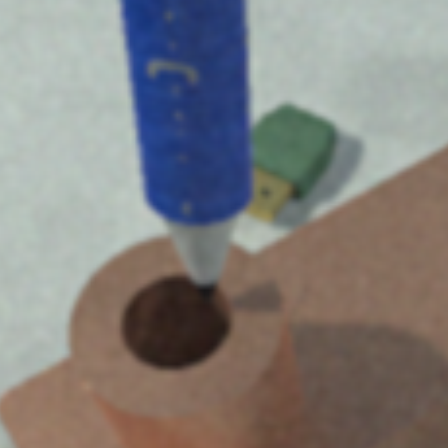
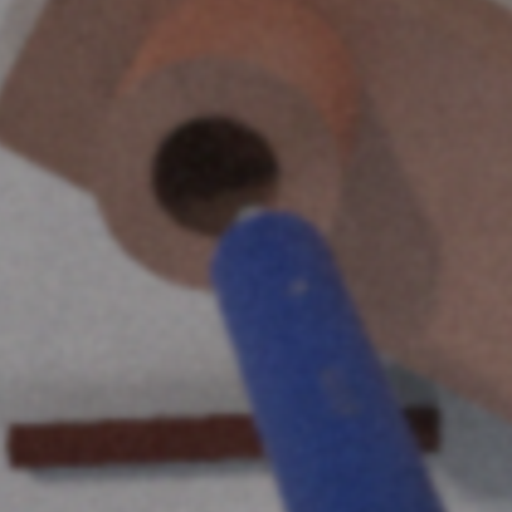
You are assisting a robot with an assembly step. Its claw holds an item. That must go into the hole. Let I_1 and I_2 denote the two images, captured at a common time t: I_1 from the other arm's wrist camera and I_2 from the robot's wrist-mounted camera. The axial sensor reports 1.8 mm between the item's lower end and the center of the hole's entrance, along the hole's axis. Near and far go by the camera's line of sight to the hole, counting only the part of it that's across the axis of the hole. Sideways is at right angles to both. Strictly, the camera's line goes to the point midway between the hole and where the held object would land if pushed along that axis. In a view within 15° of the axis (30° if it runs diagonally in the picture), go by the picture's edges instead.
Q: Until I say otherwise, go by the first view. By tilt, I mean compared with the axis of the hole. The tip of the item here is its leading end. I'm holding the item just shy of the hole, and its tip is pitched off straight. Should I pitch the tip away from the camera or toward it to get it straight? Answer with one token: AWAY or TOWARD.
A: AWAY
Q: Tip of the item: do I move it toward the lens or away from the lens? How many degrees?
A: Away from the lens, 11.1°
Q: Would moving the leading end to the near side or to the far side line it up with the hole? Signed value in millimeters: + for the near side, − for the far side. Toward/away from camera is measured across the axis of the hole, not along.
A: 0.5
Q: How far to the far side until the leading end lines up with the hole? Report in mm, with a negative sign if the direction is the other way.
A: -0.5
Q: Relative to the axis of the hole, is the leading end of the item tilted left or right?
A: left
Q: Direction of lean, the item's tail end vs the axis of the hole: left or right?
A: right
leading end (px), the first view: (207, 299)
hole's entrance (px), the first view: (176, 321)
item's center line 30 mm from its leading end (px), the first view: (191, 96)
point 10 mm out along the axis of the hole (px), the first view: (159, 278)
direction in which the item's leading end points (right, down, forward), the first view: [-0.11, 0.67, 0.73]
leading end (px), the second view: (248, 207)
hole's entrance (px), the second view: (215, 177)
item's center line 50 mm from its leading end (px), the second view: (324, 409)
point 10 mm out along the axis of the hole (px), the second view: (201, 213)
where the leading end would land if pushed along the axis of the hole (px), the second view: (250, 201)
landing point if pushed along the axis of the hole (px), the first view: (210, 306)
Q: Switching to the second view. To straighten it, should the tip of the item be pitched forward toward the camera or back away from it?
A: The tip should be pitched forward toward the camera.
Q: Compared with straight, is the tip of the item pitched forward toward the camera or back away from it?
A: The tip is pitched back away from the camera.
